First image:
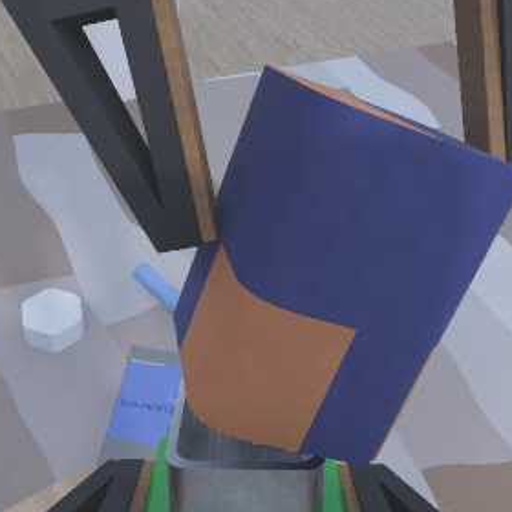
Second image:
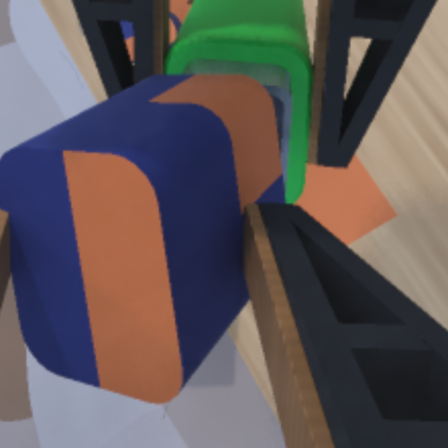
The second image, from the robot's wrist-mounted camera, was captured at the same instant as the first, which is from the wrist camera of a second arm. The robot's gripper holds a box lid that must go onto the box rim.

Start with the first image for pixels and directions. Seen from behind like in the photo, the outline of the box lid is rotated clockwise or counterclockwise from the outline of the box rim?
counterclockwise
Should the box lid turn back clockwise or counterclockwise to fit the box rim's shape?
clockwise
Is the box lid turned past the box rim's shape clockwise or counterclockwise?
counterclockwise
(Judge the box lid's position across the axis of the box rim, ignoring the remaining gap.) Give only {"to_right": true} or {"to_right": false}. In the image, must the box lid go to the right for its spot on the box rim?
{"to_right": false}
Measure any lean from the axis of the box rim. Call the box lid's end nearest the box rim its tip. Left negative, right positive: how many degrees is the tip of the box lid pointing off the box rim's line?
-20°
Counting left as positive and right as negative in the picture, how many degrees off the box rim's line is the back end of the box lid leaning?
-20°
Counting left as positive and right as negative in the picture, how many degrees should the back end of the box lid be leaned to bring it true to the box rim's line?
20°
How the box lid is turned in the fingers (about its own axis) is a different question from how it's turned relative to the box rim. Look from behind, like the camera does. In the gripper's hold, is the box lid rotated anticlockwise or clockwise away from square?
It's rotated anticlockwise by 11 degrees.
